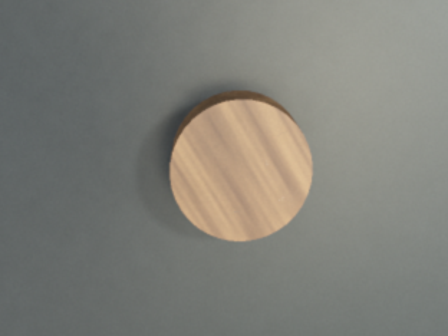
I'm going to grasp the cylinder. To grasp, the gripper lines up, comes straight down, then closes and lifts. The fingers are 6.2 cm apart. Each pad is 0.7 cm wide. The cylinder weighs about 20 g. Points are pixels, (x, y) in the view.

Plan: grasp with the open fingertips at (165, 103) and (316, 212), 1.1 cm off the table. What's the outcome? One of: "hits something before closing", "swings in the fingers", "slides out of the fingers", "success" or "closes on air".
success
